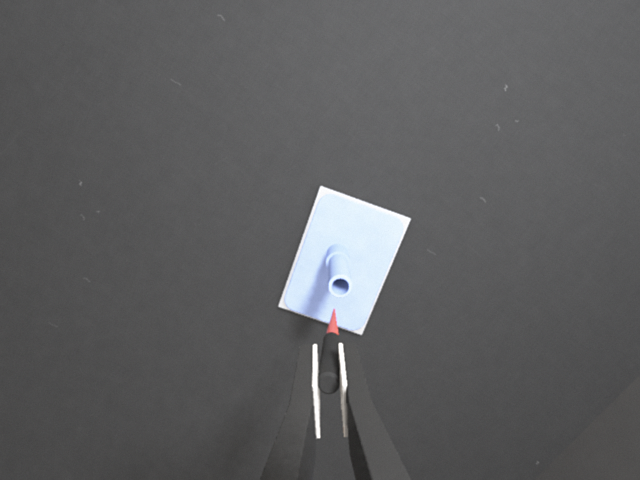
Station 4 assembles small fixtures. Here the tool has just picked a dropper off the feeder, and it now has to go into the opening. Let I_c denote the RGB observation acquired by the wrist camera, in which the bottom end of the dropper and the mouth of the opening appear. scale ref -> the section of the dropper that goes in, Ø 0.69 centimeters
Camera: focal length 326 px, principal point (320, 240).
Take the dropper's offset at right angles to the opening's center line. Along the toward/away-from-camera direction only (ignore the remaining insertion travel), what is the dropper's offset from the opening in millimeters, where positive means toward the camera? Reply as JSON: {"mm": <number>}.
{"mm": -12}
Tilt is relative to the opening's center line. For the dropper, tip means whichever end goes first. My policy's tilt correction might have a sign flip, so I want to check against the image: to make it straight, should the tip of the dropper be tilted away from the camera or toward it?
The tip should be tilted toward the camera.
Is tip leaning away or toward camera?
away
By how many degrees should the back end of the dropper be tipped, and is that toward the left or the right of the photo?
2°, toward the right.
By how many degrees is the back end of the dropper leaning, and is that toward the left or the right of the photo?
2°, toward the left.
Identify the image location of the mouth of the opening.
(340, 286)
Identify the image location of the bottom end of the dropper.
(334, 309)
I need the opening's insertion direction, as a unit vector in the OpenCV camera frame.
[0.03, -0.22, 0.98]
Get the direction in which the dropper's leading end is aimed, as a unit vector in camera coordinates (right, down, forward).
[0.07, -0.06, 1.00]
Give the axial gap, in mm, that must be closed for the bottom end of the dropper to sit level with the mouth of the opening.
9 mm
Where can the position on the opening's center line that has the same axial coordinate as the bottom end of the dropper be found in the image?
(340, 291)
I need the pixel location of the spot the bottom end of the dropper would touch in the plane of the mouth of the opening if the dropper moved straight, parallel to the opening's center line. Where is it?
(334, 303)
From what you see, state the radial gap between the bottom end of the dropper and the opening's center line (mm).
13 mm
